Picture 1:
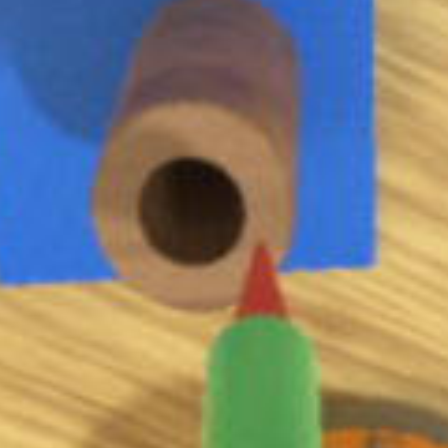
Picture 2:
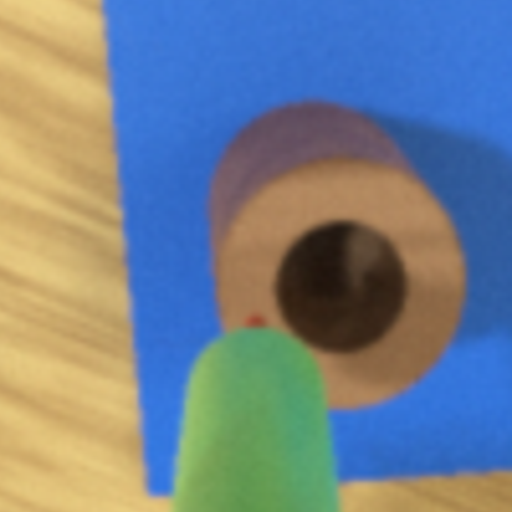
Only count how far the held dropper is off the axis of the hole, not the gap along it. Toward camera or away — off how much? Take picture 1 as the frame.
2 mm toward the camera.
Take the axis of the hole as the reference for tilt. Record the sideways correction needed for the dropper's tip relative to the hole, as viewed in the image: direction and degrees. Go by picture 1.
Right, 2°
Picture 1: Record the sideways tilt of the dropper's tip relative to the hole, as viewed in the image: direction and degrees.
Left, 2°
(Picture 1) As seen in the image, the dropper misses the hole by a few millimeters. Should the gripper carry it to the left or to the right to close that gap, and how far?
To the left, 8 mm
